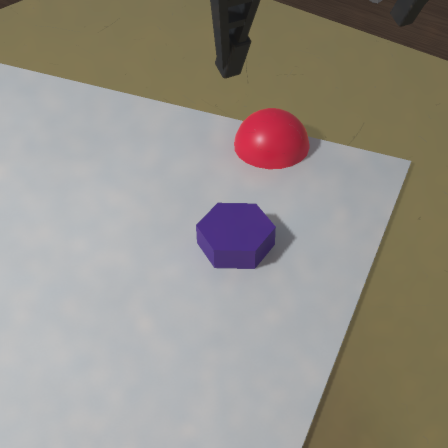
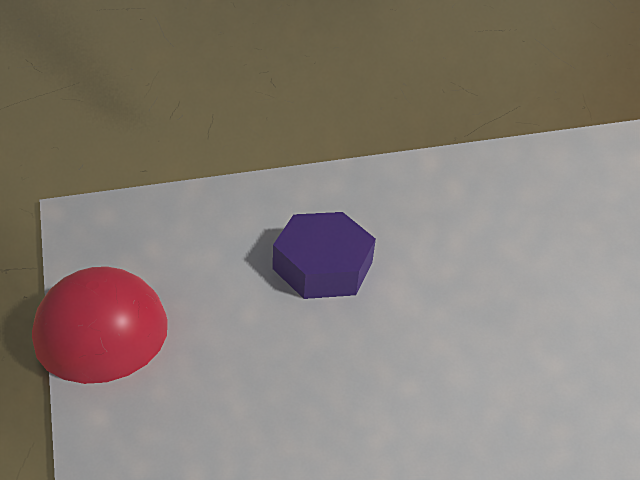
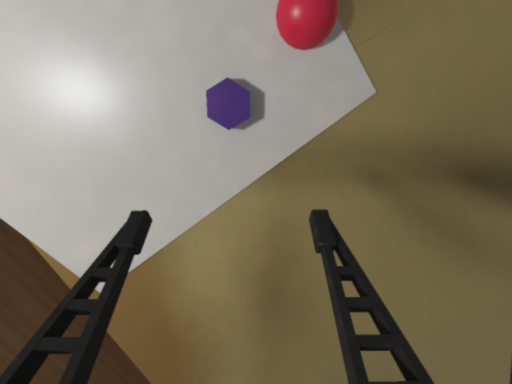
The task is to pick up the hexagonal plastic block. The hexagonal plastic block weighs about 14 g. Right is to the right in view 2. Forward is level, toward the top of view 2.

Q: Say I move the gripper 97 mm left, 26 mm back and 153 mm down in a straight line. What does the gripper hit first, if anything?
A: The table
